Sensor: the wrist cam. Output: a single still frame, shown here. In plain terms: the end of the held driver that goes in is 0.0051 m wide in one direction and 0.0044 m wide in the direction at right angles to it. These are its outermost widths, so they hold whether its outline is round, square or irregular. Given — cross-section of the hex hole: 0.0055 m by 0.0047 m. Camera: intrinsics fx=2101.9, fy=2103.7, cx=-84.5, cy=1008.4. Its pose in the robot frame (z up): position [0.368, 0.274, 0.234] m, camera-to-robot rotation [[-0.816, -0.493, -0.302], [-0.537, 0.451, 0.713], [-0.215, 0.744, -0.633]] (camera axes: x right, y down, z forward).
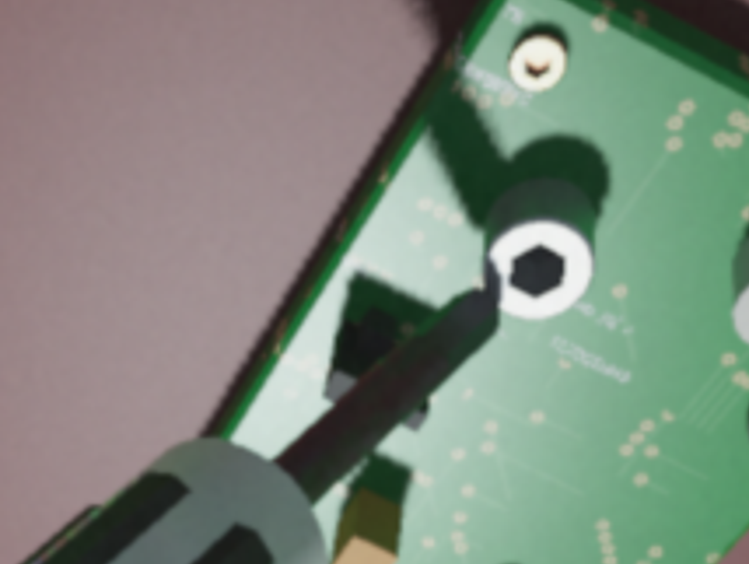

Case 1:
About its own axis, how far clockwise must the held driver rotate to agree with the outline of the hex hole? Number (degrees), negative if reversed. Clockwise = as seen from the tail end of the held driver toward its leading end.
1
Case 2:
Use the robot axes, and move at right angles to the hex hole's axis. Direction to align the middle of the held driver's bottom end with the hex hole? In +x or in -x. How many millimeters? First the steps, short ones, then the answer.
Move right ≈ 4.6 mm, along [-0.75, -0.67, 0.00]
Move away from the camera ≈ -3.0 mm, along [-0.67, 0.75, 0.00]
x: 4.6 × -0.75 + -3.0 × -0.67 = -1.4 mm
Answer: 1.4 mm -x
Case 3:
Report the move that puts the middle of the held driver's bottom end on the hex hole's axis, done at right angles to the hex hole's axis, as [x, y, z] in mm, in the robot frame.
[-1.4, -5.4, 0.0]
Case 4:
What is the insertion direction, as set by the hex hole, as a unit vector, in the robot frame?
[0.00, 0.00, -1.00]
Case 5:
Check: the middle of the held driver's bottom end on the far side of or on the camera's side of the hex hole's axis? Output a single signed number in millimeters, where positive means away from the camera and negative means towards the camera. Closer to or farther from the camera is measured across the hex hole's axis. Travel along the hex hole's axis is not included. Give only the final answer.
3.0
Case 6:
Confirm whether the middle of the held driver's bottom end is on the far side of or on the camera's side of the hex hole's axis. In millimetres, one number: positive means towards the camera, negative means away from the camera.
-3.0
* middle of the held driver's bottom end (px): [478, 311]
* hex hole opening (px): [537, 271]
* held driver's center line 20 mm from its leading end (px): [361, 419]
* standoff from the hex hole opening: 1.0 mm
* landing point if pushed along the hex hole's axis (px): [478, 305]
